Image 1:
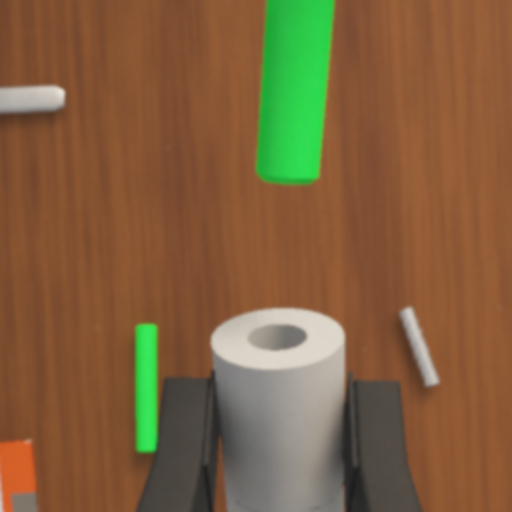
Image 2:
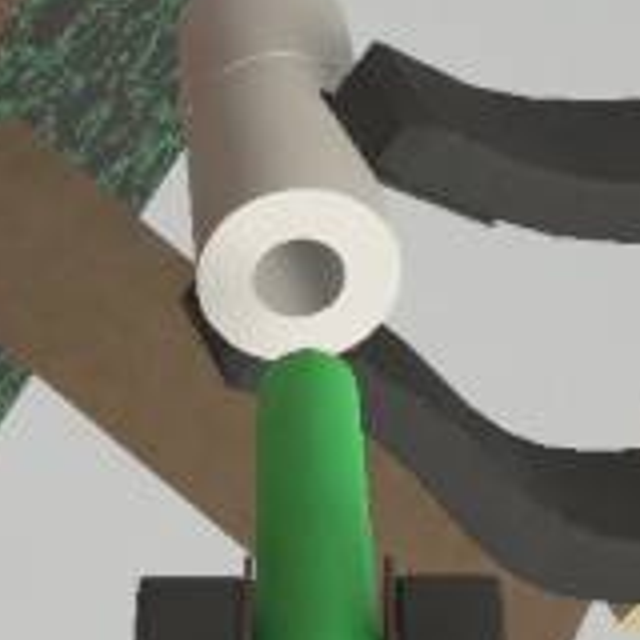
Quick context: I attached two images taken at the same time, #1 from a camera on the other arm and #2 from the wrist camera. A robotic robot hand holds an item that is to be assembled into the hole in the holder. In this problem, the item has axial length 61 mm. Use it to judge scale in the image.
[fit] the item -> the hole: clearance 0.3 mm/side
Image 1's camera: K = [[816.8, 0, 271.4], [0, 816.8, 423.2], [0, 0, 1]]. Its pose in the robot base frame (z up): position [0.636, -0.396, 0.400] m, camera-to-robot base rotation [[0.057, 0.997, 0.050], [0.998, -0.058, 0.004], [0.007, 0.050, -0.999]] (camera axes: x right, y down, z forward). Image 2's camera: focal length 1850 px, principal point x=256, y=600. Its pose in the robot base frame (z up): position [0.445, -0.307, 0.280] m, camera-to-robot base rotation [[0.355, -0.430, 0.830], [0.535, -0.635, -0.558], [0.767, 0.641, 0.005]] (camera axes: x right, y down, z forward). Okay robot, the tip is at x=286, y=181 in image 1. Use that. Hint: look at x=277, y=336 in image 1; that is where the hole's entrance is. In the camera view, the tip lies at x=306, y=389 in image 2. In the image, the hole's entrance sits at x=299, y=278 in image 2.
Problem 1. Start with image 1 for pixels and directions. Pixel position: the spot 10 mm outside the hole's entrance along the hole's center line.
x=274, y=281

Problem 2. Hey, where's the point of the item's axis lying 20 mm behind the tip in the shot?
x=297, y=39

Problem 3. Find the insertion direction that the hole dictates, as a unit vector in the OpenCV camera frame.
[0.05, 0.84, 0.54]

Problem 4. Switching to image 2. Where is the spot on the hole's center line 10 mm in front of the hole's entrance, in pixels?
x=307, y=332

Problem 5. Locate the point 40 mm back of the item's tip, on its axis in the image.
x=316, y=614

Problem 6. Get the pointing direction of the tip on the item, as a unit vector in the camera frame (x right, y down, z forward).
[0.01, -0.54, 0.84]

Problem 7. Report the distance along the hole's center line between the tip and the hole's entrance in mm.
25 mm

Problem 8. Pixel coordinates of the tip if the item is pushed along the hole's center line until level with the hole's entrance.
x=285, y=247

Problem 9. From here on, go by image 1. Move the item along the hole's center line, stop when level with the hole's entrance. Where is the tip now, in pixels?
x=291, y=326

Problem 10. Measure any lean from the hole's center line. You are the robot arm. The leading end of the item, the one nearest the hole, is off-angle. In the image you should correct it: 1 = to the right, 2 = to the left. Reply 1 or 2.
1

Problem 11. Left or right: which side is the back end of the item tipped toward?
Right

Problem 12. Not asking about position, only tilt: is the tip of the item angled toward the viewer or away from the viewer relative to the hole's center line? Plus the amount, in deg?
Toward, 10°

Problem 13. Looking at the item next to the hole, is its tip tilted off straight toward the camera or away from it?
Its tip is tilted off toward the camera.

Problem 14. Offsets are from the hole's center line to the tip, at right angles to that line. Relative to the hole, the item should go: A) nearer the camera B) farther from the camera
A

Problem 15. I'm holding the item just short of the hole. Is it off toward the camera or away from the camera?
It's off away from the camera.

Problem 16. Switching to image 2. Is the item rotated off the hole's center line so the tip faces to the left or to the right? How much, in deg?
Right, 3°

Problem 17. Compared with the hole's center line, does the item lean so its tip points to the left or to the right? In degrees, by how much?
Right, 3°
